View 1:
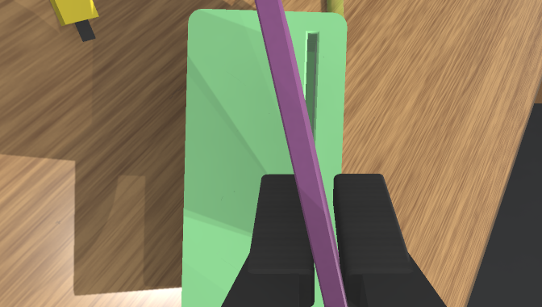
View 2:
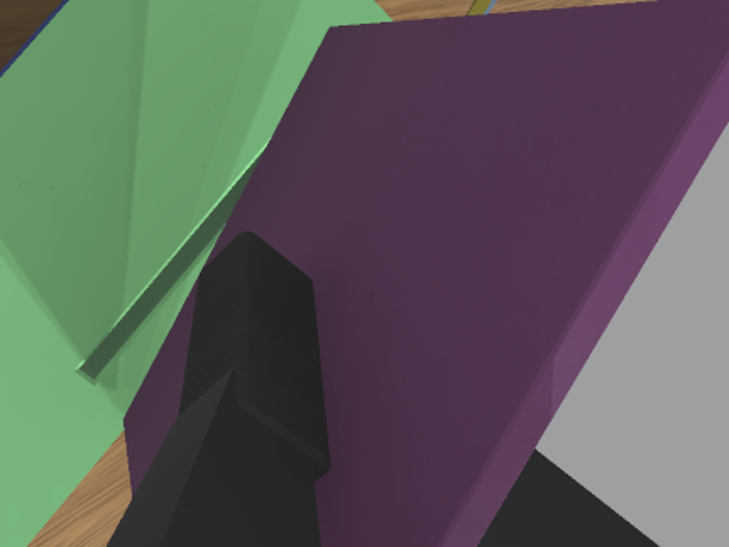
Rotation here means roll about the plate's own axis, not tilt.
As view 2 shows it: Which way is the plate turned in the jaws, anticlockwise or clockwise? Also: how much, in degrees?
12° anticlockwise

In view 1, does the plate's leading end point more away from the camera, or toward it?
away

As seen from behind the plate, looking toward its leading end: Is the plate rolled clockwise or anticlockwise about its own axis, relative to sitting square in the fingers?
anticlockwise
